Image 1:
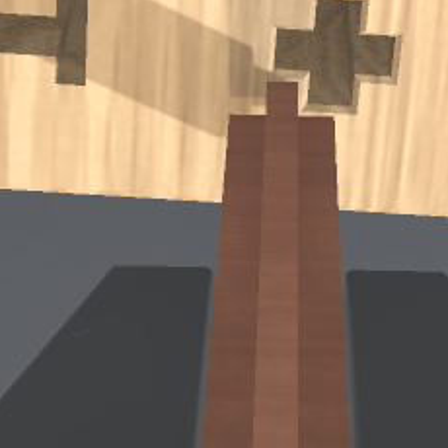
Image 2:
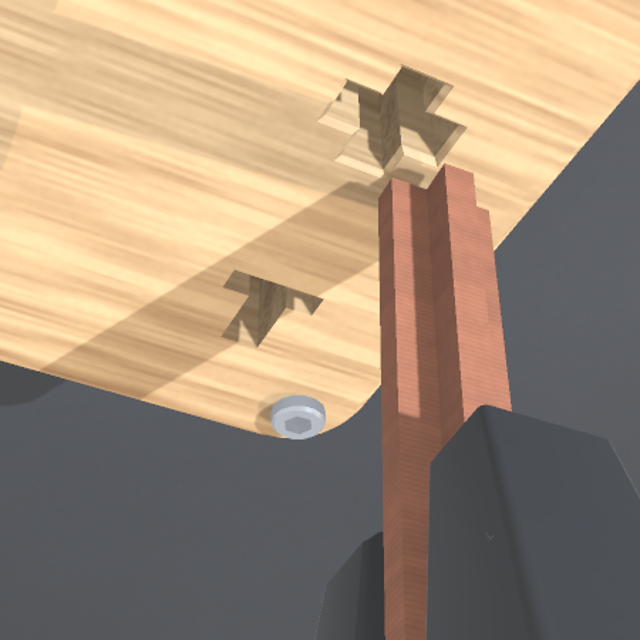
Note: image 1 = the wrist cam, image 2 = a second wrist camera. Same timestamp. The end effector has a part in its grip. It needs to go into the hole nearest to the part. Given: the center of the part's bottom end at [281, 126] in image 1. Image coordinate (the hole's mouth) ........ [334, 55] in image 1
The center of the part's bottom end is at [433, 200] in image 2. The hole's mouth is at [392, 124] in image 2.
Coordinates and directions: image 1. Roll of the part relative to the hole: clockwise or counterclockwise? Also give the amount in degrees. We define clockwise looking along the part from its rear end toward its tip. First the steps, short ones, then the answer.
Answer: Across its tip, its midline runs from [234, 125] to [328, 127]
Matched to the hole, that would run from [234, 123] to [328, 130]
So it's rolled about 3° counterclockwise
So: Counterclockwise, 3 degrees
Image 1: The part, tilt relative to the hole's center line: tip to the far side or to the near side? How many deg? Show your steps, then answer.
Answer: If it were straight, the part would be seen about 28° from end-on
It's seen about 27° from end-on
Its rear end leans 28 - 27 = 1° to the near side, so its tip points to the far side
So: Far side, 1 degree
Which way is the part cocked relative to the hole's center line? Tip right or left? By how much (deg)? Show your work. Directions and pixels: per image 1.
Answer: Tip at [281, 126]
30 mm back along its center line: [277, 351]
If it were straight, that would be at [284, 362]
The difference has a component of 6.5 px left
At about 16.59 px/mm, that's 6.5 / 16.59 = 0.4 mm
Its rear end leans asin(0.4 / 30) = 1° that way, so its tip points right
So: Right, 1 degree
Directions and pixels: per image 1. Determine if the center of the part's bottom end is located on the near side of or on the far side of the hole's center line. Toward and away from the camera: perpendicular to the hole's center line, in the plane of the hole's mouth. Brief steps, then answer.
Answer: Image 1: tip at [281, 126], hole at [334, 55]
Image 2: tip at [433, 200], hole at [392, 124]
Let g be the gap along the axis, d the offset away from image 1's camera, and s the offset to the right in image 1
s ≈ -4.3 mm
In image 1 it looks 5.2 mm out along the axis: 0.44 g + 0.9 d + 0.03 s = 5.2
In image 2 it looks 5.9 mm out along the axis: 0.64 g + 0.33 d - 0.69 s = 5.9
Solving: g = 2.0 mm, d = 4.9 mm
So: Far side
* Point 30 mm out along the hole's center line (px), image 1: [351, 272]
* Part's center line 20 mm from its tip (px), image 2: [448, 423]
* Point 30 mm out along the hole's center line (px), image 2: [420, 480]
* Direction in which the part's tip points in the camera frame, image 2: [0.00, -0.67, 0.74]
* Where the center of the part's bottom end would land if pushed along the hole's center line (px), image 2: [431, 182]
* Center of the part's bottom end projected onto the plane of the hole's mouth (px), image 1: [281, 114]
